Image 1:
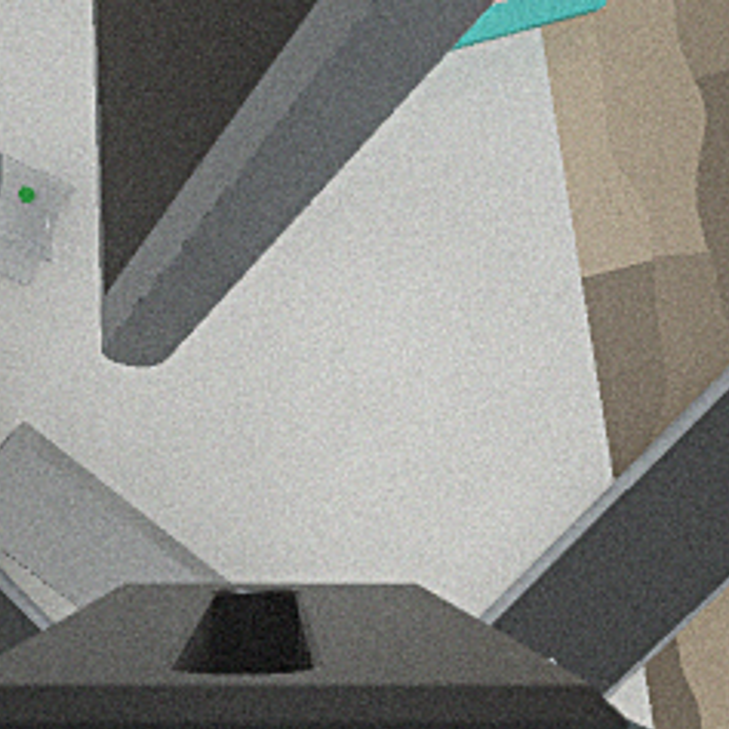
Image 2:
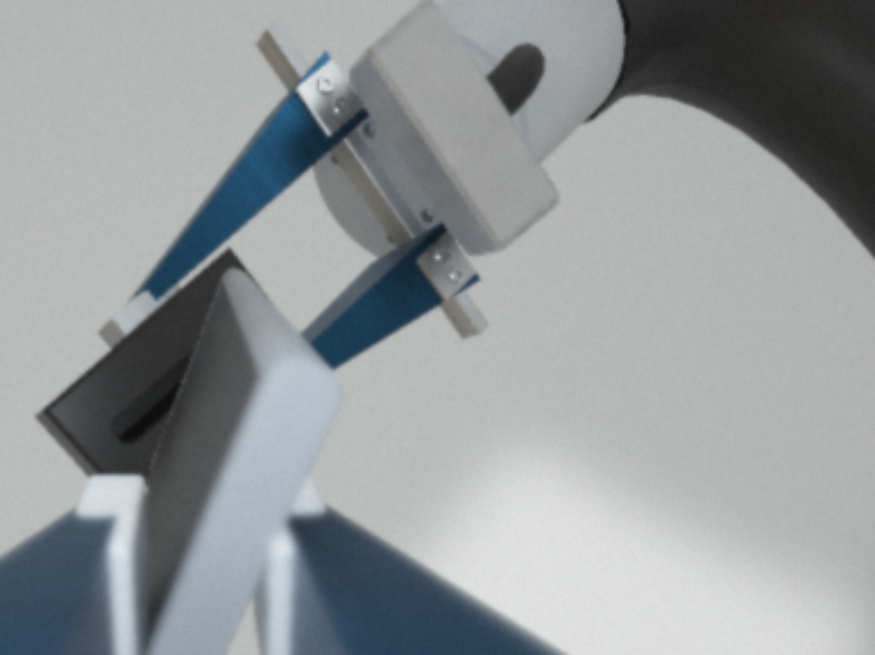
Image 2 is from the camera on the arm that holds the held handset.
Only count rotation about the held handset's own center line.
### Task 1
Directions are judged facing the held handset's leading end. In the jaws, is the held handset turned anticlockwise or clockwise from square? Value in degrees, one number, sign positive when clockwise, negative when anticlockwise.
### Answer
-22
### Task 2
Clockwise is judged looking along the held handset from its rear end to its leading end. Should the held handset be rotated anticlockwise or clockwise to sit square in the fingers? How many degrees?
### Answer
22 degrees anticlockwise
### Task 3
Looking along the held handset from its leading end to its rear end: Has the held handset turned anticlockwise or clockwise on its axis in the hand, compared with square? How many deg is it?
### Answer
22 degrees anticlockwise
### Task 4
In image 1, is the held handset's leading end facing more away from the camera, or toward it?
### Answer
toward
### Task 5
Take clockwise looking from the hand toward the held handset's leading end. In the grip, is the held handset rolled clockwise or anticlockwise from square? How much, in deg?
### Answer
22 degrees clockwise
